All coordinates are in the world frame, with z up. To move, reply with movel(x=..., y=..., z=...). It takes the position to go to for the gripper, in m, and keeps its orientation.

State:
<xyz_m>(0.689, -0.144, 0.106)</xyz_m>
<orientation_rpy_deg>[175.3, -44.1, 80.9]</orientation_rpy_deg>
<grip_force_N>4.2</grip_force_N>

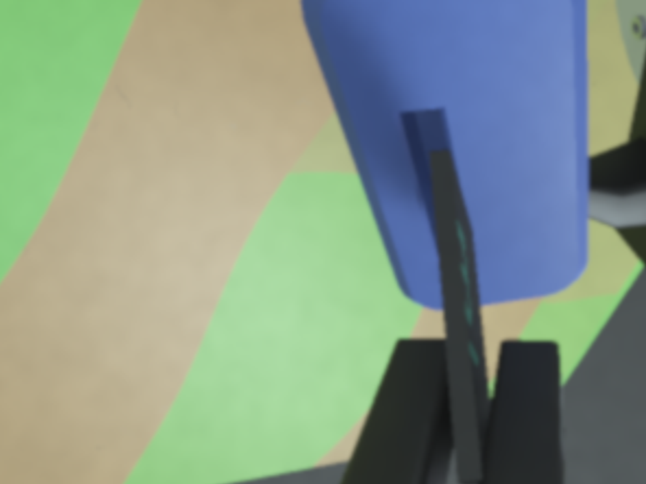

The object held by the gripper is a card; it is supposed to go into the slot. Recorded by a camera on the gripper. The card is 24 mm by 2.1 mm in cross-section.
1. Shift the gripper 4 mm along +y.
movel(x=0.689, y=-0.140, z=0.106)

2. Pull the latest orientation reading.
[175.3, -44.1, 80.9]
